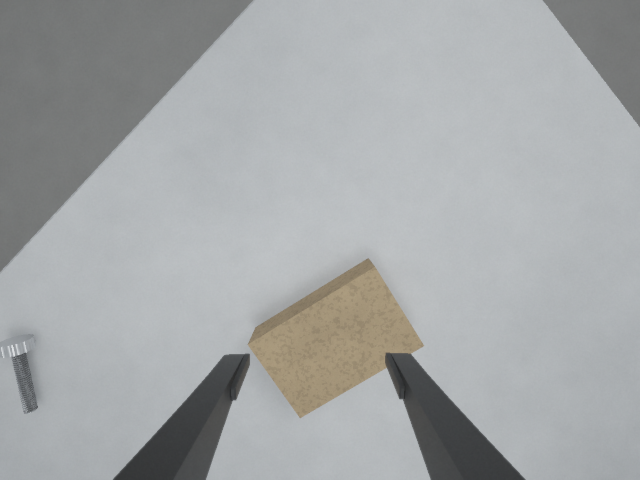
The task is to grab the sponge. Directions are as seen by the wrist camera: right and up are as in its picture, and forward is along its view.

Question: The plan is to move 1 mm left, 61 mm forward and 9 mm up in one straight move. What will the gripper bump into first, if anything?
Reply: Nothing
